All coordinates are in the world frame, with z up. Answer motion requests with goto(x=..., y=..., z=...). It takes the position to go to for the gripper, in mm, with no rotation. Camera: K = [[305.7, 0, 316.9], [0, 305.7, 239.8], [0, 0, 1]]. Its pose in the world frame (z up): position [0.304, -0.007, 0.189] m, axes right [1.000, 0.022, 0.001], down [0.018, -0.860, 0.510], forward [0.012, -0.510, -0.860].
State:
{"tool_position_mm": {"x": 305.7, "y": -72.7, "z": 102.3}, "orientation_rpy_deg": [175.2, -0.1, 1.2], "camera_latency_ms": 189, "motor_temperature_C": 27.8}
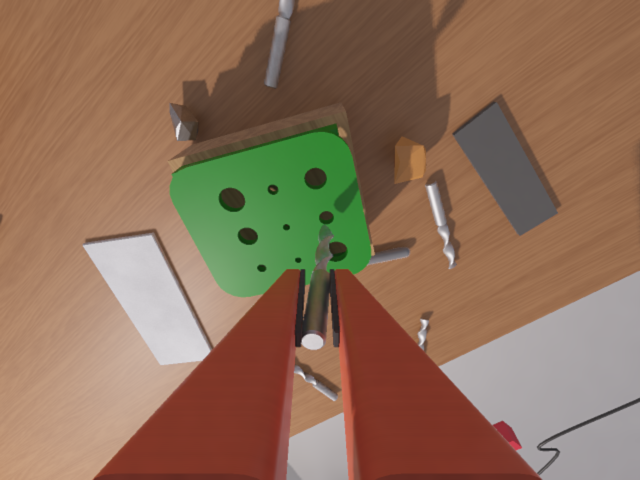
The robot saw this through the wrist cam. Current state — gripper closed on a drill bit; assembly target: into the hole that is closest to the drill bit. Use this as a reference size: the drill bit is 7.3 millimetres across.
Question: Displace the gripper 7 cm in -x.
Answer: goto(x=235.7, y=-72.7, z=102.3)

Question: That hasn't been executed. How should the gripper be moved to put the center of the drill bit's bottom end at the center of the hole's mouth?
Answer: goto(x=305.5, y=-69.6, z=94.7)

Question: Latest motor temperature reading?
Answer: 27.8 C
